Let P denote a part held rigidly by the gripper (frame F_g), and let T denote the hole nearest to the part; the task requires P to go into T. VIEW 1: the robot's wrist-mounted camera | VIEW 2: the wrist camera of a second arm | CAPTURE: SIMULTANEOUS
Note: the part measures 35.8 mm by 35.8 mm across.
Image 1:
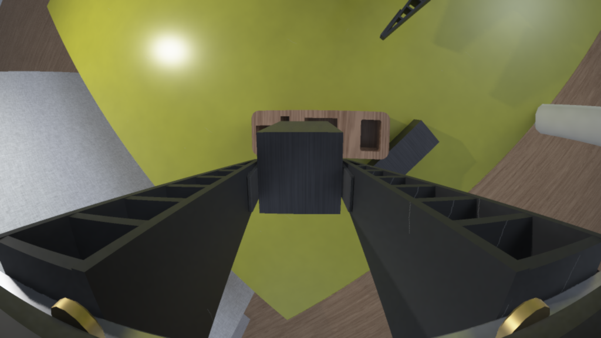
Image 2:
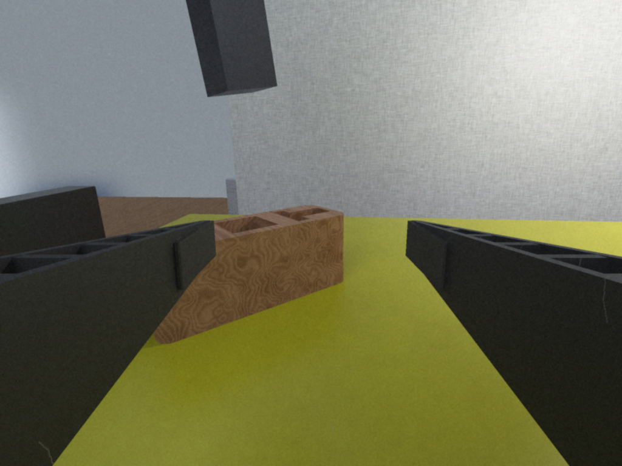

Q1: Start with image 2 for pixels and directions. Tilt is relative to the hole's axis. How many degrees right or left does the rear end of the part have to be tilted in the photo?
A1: 7° right.

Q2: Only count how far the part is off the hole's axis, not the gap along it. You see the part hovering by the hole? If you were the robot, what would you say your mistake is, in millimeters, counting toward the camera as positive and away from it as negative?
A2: -2.2 mm

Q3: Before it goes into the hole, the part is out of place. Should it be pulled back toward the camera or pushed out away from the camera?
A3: Pulled back

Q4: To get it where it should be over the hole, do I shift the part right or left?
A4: left

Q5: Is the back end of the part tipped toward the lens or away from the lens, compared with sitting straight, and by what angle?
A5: Toward the lens, 3°
